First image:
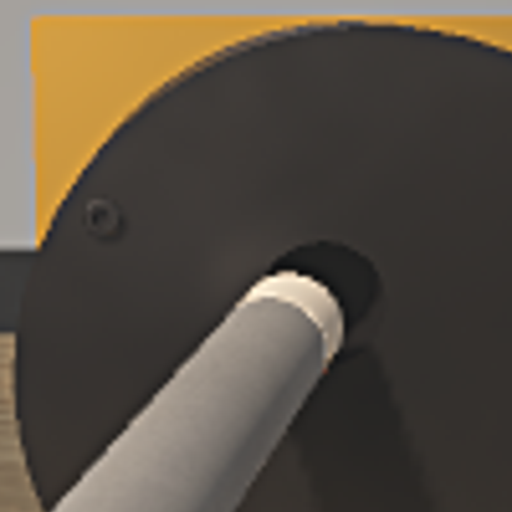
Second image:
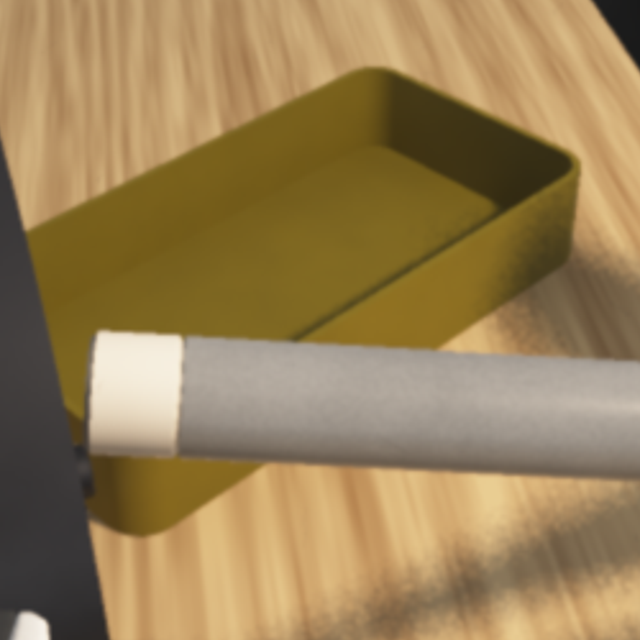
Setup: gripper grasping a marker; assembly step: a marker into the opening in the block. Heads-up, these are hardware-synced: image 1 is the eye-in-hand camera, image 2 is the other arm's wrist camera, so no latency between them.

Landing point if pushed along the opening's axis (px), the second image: (39, 403)
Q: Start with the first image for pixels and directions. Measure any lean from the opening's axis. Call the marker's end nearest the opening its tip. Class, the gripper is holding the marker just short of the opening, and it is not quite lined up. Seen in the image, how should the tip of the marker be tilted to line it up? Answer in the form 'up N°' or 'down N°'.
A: down 6°
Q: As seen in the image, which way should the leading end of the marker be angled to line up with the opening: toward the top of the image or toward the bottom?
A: bottom
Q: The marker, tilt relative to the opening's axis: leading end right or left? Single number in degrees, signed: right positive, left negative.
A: +17
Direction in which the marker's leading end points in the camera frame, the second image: [-1.00, -0.06, -0.04]
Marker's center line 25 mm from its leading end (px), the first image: (254, 372)
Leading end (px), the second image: (88, 392)
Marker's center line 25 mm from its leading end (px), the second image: (255, 401)
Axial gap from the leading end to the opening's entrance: 7.4 mm
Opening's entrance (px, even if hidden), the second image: (31, 372)
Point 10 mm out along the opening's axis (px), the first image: (326, 317)
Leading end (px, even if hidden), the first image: (293, 321)
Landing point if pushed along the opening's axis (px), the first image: (290, 312)
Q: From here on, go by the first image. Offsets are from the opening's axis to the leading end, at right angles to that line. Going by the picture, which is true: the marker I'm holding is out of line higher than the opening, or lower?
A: lower
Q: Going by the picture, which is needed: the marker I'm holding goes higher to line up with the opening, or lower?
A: higher
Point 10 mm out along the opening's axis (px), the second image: (96, 357)
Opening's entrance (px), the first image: (321, 304)
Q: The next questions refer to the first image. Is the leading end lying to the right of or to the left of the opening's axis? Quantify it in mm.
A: 5.6 mm left
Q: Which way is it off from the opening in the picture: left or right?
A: Left
